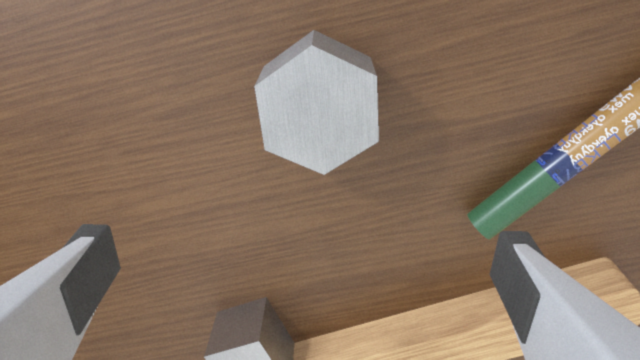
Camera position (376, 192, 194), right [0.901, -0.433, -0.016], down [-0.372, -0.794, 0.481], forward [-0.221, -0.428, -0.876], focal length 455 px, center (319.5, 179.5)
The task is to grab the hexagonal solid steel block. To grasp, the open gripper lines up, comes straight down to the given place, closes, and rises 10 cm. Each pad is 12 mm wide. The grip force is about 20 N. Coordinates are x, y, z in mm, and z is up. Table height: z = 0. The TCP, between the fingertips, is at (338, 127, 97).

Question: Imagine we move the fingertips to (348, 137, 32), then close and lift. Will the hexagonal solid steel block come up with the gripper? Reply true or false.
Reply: false

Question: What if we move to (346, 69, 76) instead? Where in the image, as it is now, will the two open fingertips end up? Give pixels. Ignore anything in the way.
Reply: (257, 322) and (539, 327)

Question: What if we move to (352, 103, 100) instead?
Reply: (202, 298) and (566, 304)

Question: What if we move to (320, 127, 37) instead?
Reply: (140, 170) and (397, 174)

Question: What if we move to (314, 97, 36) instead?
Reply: (172, 229) and (410, 233)

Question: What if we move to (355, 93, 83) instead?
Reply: (241, 280) and (560, 286)

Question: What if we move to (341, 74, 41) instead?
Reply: (252, 255) and (490, 259)
